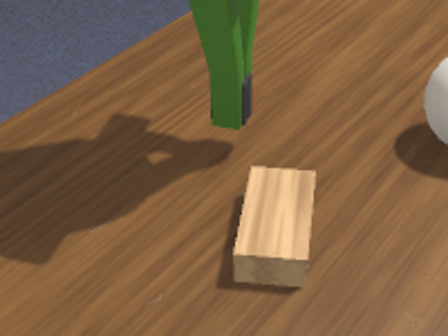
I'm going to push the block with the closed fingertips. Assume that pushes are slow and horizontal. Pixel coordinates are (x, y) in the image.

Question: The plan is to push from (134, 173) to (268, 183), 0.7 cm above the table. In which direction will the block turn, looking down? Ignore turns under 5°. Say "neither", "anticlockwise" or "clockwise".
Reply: clockwise

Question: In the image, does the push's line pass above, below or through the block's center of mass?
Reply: Above it

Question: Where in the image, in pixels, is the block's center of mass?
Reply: (276, 223)
